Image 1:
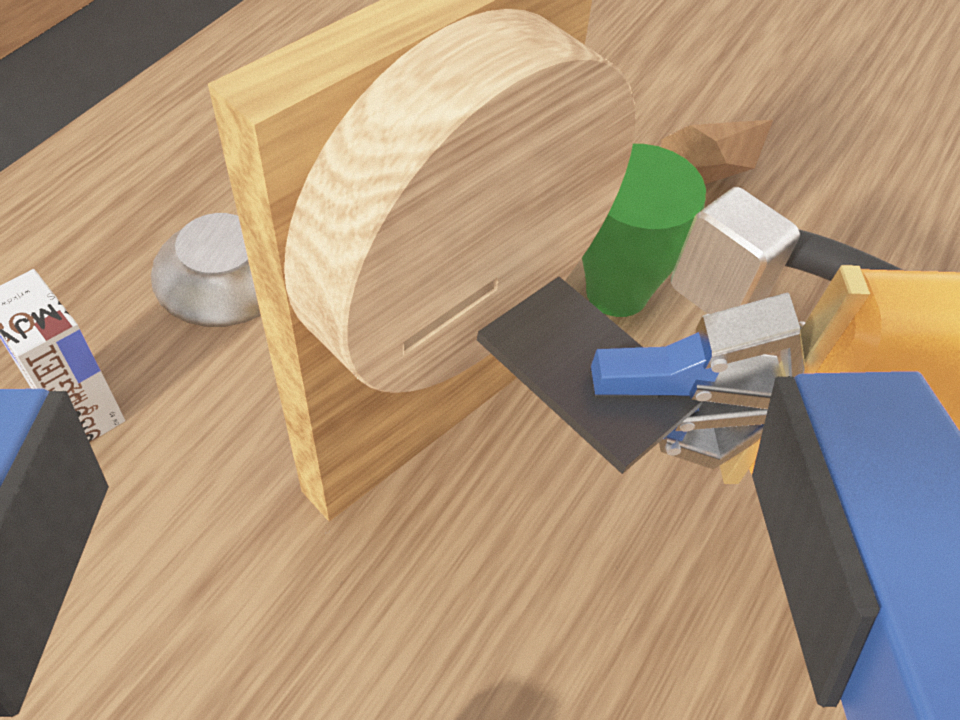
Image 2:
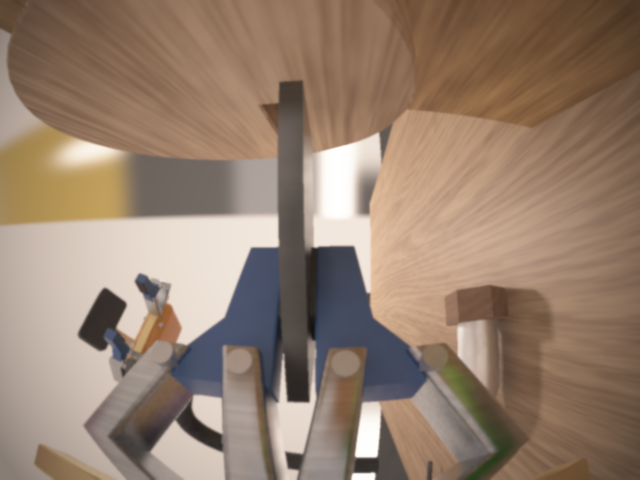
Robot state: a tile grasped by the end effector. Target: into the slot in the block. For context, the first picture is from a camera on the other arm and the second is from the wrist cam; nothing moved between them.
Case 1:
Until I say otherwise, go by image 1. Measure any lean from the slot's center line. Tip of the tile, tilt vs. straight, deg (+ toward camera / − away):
2°
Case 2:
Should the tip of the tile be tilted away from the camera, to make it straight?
Yes
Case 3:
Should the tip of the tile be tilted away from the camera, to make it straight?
Yes
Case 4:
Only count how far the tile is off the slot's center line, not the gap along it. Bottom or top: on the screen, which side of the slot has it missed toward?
top
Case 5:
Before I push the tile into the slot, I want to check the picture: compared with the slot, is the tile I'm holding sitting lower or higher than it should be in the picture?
higher
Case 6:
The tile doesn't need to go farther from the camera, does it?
No, it doesn't.
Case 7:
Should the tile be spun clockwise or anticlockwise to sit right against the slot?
anticlockwise
